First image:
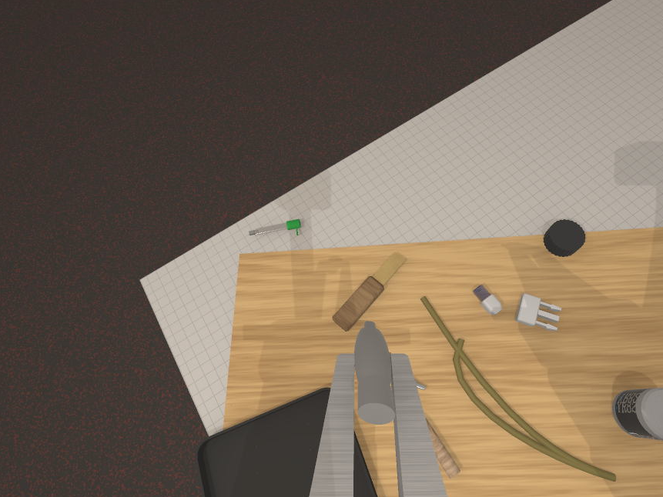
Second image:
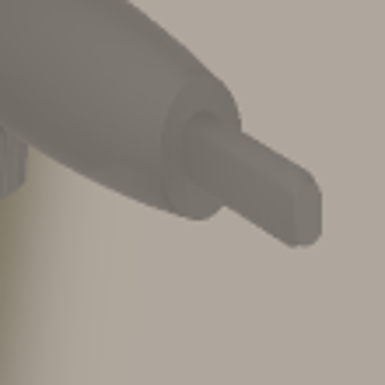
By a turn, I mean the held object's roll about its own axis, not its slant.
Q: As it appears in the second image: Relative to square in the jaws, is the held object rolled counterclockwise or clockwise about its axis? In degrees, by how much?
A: counterclockwise, 10 deg
